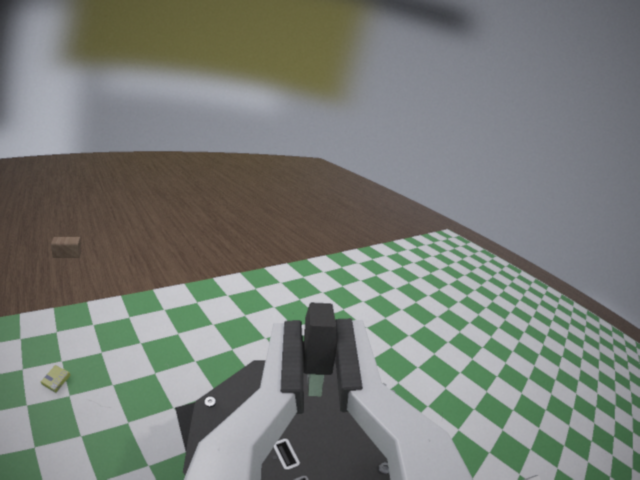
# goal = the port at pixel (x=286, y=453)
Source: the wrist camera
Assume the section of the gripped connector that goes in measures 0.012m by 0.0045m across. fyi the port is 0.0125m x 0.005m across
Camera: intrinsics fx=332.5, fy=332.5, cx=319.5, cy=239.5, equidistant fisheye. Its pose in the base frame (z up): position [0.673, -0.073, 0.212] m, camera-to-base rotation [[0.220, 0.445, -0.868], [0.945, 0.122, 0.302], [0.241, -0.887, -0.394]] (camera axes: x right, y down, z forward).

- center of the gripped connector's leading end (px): (314, 384)
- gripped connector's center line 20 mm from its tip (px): (319, 340)
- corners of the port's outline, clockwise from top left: (275, 444), (285, 440), (297, 463), (286, 467)
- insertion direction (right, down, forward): [-0.02, 0.86, 0.51]
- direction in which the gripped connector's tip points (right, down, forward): [-0.09, 0.94, 0.34]
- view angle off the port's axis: 23°
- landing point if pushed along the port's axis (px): (313, 436)
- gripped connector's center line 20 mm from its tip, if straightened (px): (314, 348)
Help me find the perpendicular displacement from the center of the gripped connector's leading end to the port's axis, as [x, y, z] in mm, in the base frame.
[6.6, -13.0, -3.7]
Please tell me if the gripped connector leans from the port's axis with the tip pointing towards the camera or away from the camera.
towards
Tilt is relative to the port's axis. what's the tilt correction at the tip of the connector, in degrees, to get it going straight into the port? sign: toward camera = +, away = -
-10°
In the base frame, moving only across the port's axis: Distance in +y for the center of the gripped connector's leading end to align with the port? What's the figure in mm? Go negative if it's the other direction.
-13.0
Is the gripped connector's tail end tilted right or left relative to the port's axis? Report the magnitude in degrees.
5° right
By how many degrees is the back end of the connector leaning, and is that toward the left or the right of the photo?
5°, toward the right.
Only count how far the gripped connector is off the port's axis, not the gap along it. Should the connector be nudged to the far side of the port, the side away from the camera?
No
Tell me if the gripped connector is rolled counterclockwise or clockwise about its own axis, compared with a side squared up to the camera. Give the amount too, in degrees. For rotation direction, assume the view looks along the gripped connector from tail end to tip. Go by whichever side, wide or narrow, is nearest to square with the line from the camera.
6° counterclockwise
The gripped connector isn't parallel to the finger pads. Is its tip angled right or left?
left
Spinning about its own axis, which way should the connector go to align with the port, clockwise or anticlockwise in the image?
It should go anticlockwise.
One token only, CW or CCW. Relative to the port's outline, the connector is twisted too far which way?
CW
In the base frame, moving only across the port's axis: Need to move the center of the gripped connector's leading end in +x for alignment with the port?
yes
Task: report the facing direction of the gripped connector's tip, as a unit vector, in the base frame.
[0.10, 0.13, -0.99]
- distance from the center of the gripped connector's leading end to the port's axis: 15.1 mm
